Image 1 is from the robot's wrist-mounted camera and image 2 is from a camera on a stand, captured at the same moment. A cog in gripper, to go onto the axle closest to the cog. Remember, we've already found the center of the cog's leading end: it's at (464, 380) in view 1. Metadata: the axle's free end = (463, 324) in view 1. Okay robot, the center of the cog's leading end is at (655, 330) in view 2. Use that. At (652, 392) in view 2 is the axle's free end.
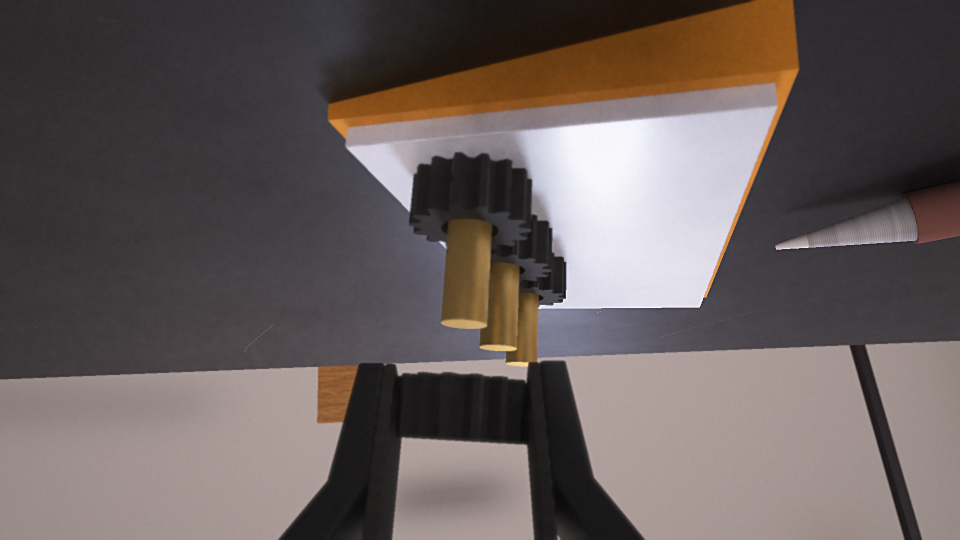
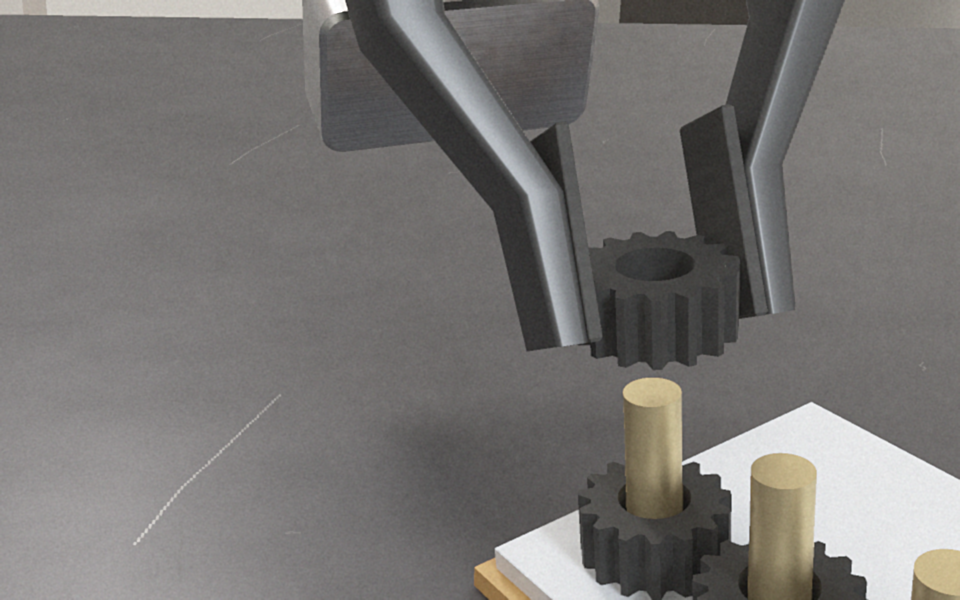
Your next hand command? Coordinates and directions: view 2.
It's lined up and straight, so push it straight on.
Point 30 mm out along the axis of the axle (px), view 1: (453, 481)
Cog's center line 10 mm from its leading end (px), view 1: (461, 432)
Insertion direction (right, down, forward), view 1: [0.05, -0.96, 0.29]
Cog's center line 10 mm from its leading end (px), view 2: (654, 272)
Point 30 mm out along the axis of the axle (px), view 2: (648, 220)
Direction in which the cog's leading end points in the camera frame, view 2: [0.08, 0.90, 0.44]
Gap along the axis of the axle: 11 mm
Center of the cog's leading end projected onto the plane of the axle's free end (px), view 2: (657, 390)
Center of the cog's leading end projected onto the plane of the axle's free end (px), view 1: (468, 324)
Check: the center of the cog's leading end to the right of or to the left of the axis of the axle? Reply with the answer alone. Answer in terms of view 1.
Right
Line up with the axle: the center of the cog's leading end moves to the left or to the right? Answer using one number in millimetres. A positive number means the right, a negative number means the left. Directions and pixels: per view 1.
-1
